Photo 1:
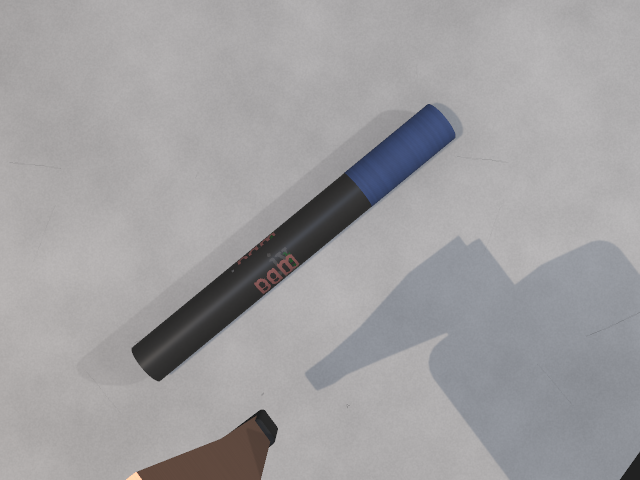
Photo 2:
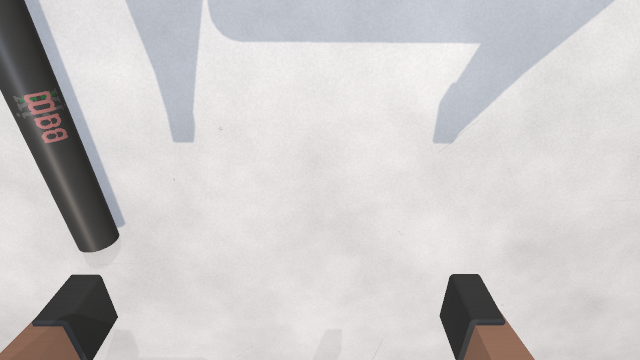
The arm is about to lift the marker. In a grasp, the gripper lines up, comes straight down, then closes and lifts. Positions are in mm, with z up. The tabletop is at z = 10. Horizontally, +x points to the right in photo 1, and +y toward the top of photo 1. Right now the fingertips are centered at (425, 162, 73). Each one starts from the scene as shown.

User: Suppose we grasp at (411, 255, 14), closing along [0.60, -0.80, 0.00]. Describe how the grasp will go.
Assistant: It's held firmly, and lifts cleanly.

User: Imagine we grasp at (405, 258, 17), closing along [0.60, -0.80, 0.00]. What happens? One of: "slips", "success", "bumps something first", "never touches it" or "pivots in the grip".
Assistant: success

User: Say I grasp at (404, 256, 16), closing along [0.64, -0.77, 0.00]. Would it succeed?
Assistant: Yes.

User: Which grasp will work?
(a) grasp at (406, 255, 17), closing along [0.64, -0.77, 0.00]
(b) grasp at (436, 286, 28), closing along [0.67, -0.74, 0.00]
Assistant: (a)

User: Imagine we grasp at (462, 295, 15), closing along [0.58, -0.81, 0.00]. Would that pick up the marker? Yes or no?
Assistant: Yes

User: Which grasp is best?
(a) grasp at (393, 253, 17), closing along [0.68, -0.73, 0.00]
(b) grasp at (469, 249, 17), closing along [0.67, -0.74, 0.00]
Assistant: (a)

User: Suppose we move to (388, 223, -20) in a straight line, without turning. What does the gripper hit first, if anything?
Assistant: The marker
